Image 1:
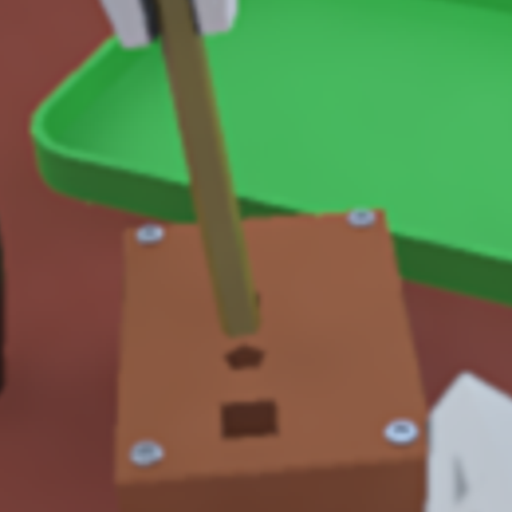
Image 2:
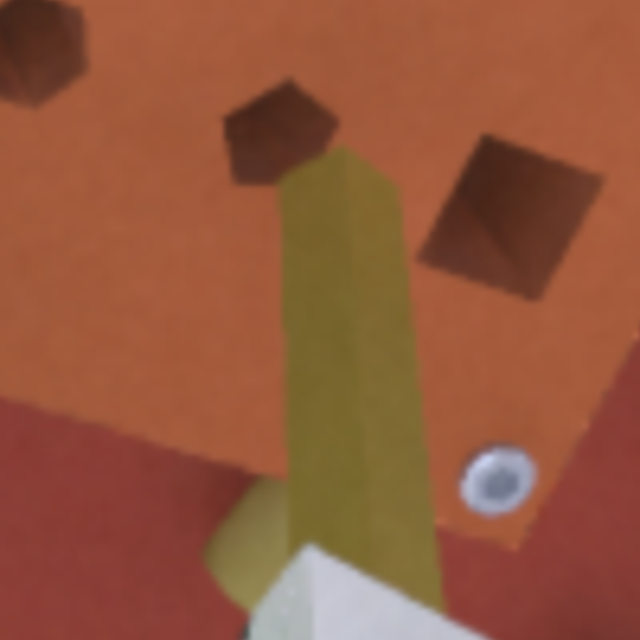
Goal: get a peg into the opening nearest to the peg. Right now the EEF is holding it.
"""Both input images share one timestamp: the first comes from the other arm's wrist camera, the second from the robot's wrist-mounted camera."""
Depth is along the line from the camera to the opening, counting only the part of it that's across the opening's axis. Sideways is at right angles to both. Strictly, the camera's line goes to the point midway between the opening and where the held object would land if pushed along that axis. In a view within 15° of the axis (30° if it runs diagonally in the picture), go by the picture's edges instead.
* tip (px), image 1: x=242, y=329
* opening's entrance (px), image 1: x=244, y=357
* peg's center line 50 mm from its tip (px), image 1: x=187, y=66
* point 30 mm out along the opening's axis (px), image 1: x=233, y=221
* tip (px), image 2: x=337, y=200
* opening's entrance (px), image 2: x=278, y=138
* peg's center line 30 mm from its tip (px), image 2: x=354, y=461
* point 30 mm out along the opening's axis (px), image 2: x=421, y=369
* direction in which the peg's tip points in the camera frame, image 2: [-0.02, -0.41, 0.91]
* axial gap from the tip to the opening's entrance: 8 mm
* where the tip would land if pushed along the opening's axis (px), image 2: x=303, y=146
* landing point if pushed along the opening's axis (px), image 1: x=245, y=363
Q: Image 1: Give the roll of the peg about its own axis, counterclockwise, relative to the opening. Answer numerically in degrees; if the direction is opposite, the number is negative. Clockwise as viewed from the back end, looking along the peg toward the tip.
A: 4
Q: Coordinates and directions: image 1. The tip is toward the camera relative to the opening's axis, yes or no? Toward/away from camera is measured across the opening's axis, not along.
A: yes
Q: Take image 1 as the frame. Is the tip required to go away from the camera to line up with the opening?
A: yes
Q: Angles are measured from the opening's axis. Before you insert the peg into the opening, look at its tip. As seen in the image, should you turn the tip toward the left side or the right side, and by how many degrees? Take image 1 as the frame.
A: The left side, 6 degrees
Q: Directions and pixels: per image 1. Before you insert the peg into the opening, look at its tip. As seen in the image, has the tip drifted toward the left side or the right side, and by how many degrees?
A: The right side, 6 degrees
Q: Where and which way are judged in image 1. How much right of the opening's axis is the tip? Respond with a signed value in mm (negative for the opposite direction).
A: 0
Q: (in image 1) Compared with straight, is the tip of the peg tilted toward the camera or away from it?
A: The tip is tilted 13° toward the camera.
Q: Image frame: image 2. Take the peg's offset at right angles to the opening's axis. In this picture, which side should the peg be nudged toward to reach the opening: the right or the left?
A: It should be nudged toward the left.
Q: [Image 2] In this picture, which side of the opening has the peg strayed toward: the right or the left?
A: It has strayed toward the right.
